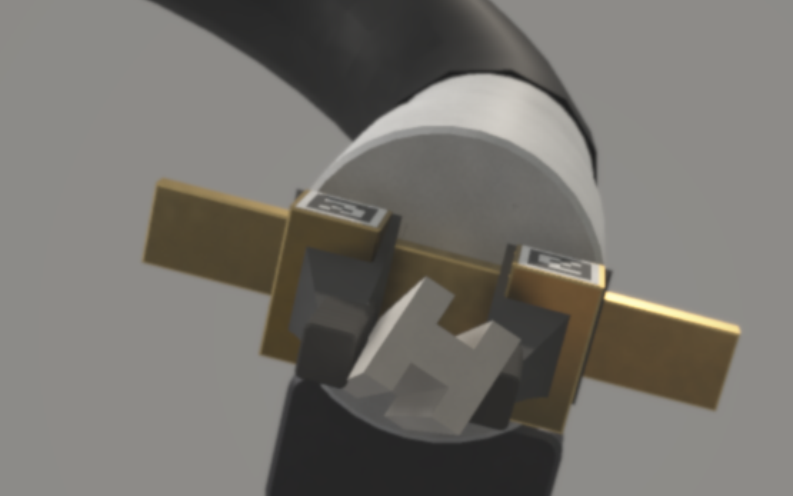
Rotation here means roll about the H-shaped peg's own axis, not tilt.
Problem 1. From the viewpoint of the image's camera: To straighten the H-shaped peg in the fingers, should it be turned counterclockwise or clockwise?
counterclockwise
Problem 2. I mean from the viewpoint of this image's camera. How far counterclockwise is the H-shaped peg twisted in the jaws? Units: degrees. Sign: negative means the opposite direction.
-18
